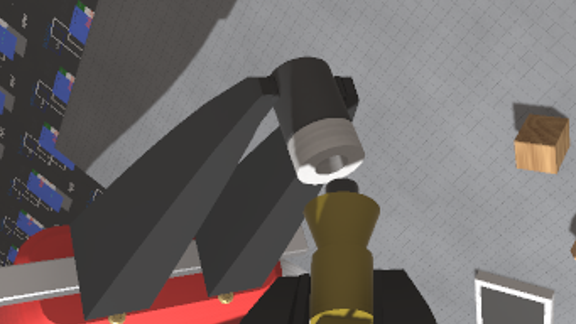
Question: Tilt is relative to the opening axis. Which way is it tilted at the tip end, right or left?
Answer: right
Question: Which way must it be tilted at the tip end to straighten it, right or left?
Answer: left
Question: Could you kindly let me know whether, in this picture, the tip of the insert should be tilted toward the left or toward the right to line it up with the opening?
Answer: The tip should be tilted toward the left.
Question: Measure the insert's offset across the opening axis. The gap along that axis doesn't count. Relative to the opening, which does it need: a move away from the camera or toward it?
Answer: away
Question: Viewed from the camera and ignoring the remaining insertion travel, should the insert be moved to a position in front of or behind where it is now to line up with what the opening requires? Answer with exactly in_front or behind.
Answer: behind
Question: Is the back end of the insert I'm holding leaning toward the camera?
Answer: Yes.
